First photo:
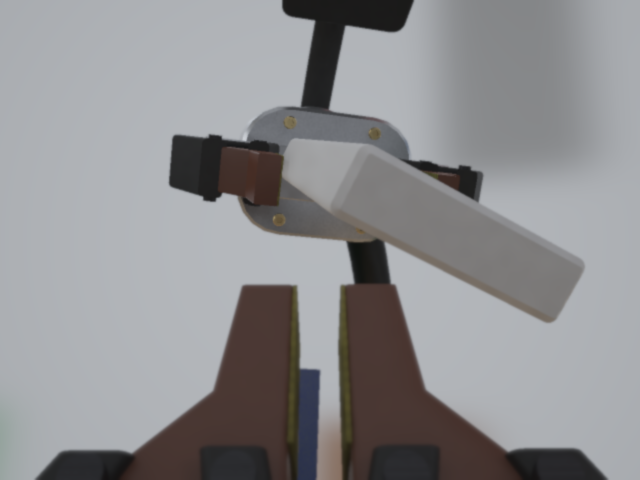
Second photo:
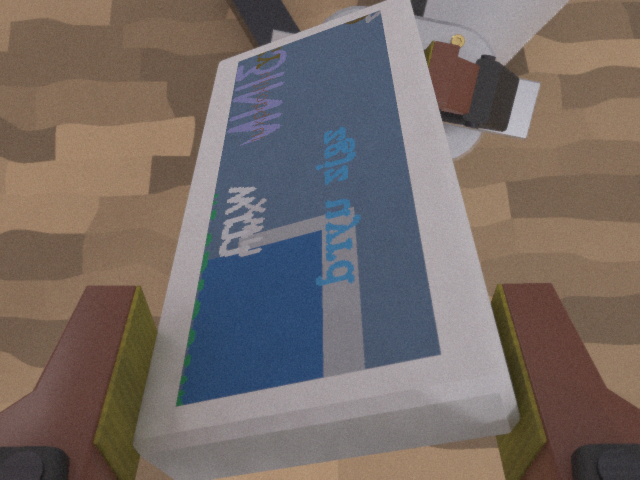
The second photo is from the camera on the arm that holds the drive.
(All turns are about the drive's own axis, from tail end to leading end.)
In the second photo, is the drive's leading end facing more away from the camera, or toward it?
Away
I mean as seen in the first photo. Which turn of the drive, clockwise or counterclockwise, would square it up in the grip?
Counterclockwise
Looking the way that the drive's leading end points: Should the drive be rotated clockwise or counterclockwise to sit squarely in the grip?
Clockwise
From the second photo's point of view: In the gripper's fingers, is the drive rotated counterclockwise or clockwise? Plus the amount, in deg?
20.5 deg counterclockwise
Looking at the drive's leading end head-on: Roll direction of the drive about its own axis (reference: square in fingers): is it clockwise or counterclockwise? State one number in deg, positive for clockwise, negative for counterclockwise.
+20.5
